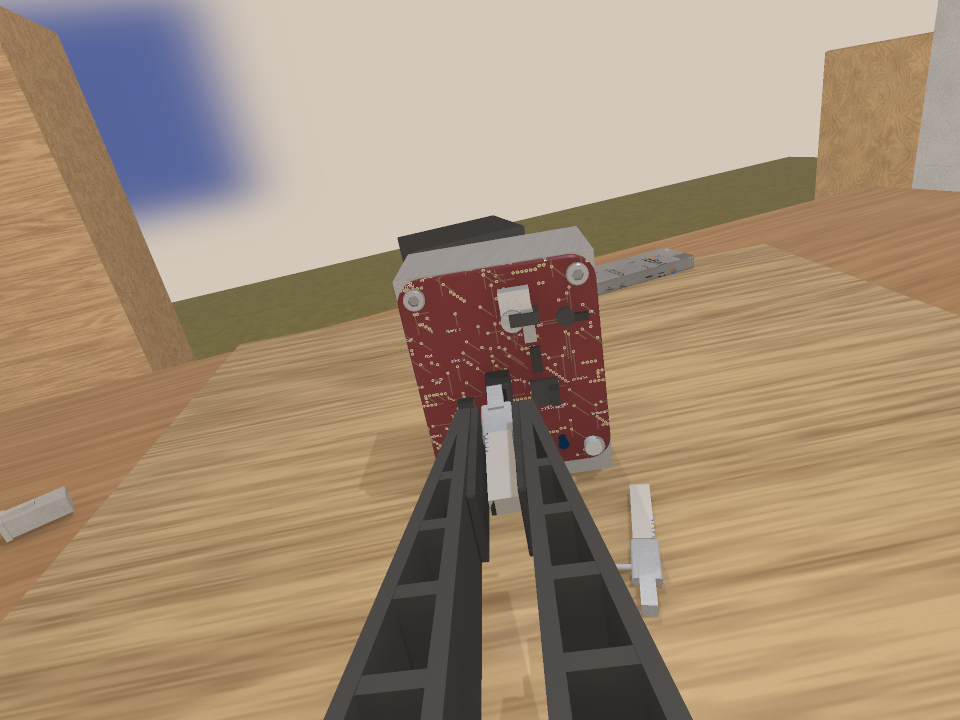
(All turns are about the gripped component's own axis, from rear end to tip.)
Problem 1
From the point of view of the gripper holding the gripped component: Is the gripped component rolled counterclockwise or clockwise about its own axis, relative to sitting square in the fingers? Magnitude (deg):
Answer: 0 degrees

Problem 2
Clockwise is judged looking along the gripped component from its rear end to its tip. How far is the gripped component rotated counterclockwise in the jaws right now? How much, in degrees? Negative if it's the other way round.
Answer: 0
